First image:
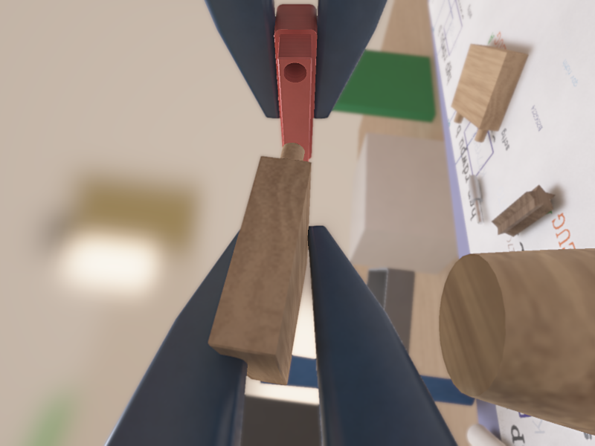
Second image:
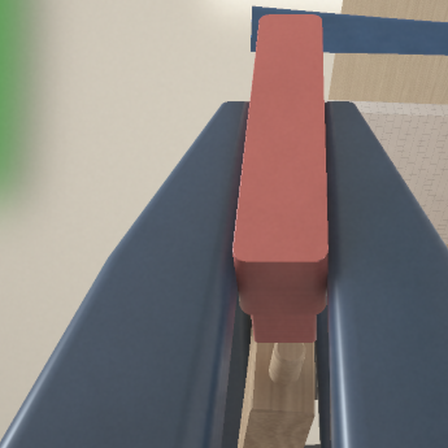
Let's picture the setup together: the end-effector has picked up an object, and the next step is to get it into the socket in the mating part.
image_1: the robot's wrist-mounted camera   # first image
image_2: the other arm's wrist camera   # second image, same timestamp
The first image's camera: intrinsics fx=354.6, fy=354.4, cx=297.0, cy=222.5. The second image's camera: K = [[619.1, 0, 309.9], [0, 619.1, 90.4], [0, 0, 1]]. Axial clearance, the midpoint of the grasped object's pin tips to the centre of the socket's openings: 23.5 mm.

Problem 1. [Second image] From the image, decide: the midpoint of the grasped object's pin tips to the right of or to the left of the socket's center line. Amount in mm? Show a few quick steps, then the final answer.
Leading end at (292, 247), socket at (289, 203)
Gap along the axis ≈ 23.5 mm
Pushed straight in, it lands at (290, 177)
Its miss has a component of 1.9 px right
Scale that way ≈ 5.02 px/mm
Offset = 1.9 / 5.02 = 0.4 mm
Answer: 0.4 mm right
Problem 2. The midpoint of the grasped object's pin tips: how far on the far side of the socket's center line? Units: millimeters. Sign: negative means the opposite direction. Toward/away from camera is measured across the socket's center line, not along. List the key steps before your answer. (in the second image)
The second image: leading end at (292, 247), socket at (289, 203)
The first image: leading end at (294, 195), socket at (296, 130)
Let g be the gap along the axis, d the offset away from the second image's camera, and s the offset to the right in the second image
s ≈ 0.4 mm
In the second image it looks 10.1 mm out along the axis: 0.65 g - 0.76 d = 10.1
In the first image it looks 21.8 mm out along the axis: 0.73 g + 0.68 d + 0.01 s = 21.8
Solving: g = 23.5 mm, d = 6.8 mm
Answer: +6.8
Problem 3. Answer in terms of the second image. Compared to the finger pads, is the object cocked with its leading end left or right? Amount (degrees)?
11° right
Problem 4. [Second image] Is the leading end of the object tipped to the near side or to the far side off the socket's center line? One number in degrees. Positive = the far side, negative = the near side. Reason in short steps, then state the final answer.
Leading end at (292, 247)
50 mm back along its center line: (269, 358)
If it were straight, that would be at (296, 357)
The difference has a component of 0.5 px to the near side
At about 3.48 px/mm, that's 0.5 / 3.48 = 0.1 mm
Its back end leans asin(0.1 / 50) = 0° that way
Answer: 0
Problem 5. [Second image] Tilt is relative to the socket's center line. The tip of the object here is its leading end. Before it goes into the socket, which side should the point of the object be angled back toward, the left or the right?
It should be angled back toward the left.
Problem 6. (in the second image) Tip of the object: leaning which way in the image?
Right
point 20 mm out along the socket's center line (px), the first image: (294, 175)
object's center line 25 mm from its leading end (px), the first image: (281, 263)
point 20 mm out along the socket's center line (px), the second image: (291, 263)
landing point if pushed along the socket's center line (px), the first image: (296, 142)
